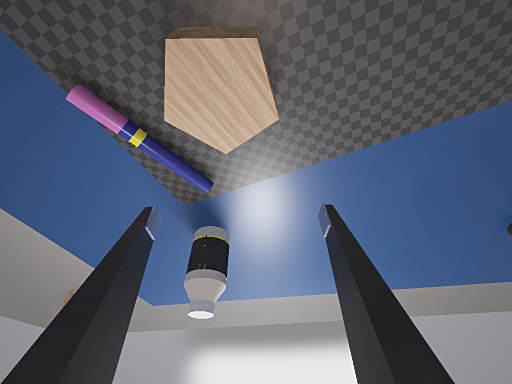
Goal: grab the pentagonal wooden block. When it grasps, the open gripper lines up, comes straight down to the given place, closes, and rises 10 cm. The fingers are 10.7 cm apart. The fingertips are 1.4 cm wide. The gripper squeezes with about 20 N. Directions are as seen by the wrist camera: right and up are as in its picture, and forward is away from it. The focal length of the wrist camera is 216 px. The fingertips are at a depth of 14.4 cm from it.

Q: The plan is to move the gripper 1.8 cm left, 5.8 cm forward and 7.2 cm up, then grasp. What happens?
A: It slips out as the fingers close.

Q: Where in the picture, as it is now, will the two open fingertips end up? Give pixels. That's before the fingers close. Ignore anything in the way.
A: [168, 129] and [282, 128]

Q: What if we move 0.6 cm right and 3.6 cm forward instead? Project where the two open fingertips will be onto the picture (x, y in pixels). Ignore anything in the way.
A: [186, 207] and [314, 206]

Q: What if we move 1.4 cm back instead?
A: [149, 213] and [326, 211]

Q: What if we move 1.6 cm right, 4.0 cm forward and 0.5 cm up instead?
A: [199, 201] and [325, 199]

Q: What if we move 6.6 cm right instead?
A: [258, 211] and [418, 209]
